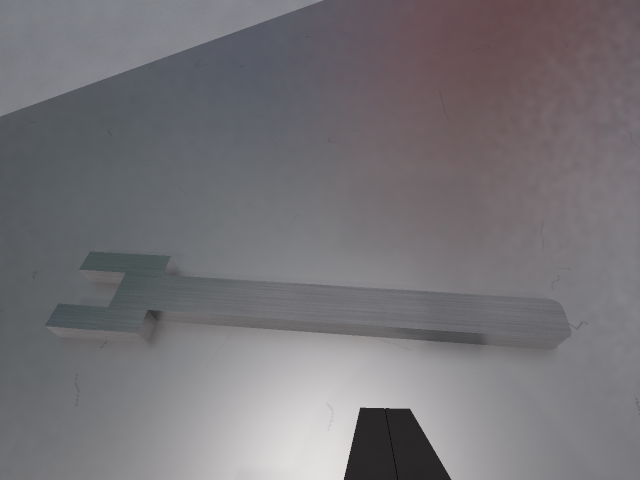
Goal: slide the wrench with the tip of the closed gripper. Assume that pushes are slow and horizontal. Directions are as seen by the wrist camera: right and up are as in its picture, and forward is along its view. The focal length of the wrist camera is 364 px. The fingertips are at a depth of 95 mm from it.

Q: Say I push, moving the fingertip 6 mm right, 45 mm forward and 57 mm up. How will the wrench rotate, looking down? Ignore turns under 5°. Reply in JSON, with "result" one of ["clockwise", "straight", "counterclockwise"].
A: {"result": "counterclockwise"}

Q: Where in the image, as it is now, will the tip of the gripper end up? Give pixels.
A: (379, 216)

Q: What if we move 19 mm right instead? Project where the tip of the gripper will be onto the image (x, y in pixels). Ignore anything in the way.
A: (456, 422)

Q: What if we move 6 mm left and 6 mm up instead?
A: (359, 397)

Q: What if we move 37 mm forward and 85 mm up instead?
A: (365, 136)
